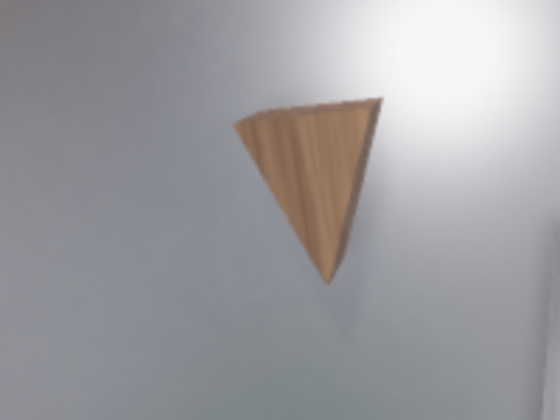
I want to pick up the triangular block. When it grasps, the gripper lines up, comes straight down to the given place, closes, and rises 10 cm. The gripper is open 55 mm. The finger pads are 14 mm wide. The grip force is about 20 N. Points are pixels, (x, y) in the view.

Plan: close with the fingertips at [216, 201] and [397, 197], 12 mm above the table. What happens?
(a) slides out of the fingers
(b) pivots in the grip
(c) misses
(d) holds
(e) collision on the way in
d
